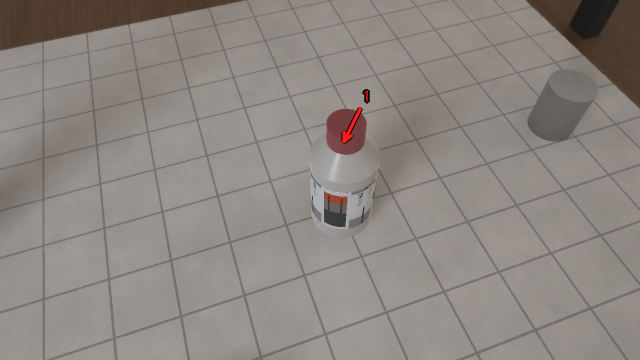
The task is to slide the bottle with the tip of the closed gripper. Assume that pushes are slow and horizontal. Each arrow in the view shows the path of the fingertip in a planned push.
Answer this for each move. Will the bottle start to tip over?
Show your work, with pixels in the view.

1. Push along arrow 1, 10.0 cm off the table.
Center of mass: (343, 179)
Path: (360, 109) to (344, 141)
The push is 10.0 cm up, and the edge of the base is 2.7 cm past the center of mass.
Tipping takes table friction over about 0.3, and most tables have more.
Answer: Yes.
